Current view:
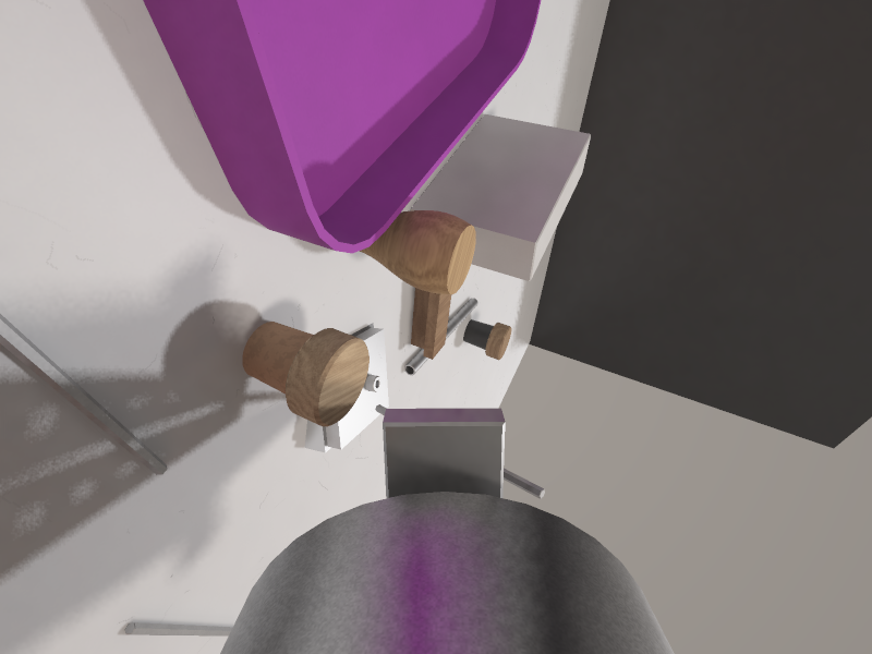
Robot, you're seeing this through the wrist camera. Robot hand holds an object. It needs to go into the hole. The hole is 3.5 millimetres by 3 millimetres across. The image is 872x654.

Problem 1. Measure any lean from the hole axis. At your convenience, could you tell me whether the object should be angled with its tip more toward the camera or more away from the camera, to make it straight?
Toward

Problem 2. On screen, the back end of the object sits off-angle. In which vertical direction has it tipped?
Down

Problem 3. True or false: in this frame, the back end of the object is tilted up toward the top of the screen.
False

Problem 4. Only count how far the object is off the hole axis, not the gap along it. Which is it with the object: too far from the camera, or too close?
Too close to the camera, 6.9 mm.

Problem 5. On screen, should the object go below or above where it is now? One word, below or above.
above

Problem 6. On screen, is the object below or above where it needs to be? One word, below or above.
below
